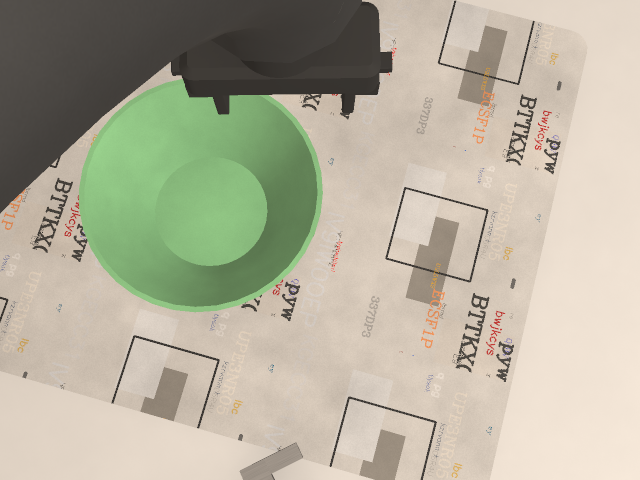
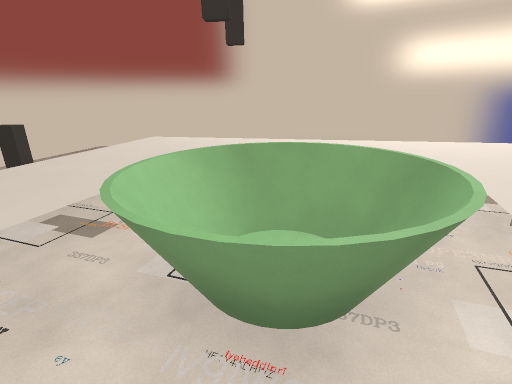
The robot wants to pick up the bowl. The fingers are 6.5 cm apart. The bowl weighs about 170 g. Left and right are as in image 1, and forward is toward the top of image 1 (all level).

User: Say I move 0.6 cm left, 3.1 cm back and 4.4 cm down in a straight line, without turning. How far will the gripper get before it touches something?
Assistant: All the way
